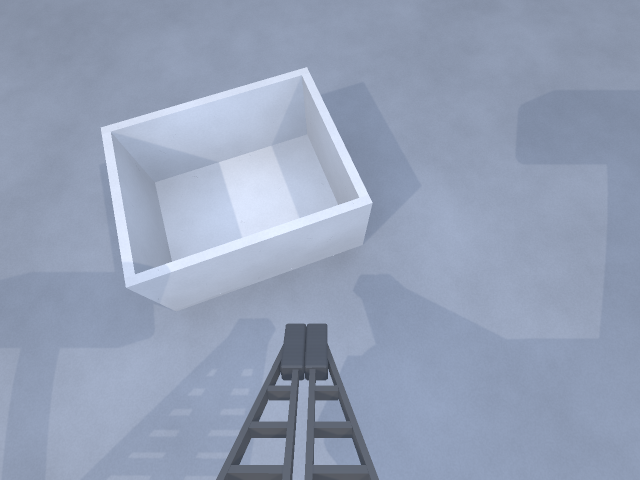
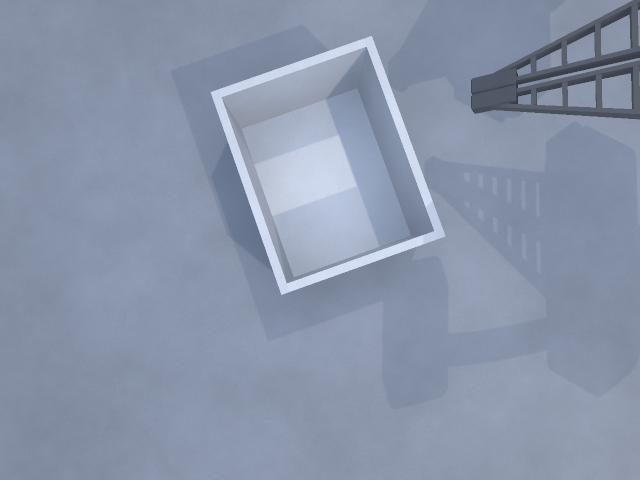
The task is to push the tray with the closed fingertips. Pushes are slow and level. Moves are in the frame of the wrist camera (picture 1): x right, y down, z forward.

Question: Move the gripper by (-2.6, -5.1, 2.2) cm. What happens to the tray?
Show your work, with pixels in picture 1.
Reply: The push goes from (306, 329) to (246, 195).
In picture 1, it goes mostly up.
The center of mass is at (243, 195). Projected to the push's height, it's at (231, 169).
The push's line passes through the center of mass.
Pushing up, through the center of mass, slides it with almost no turn.
Answer: It slides along with almost no turn.
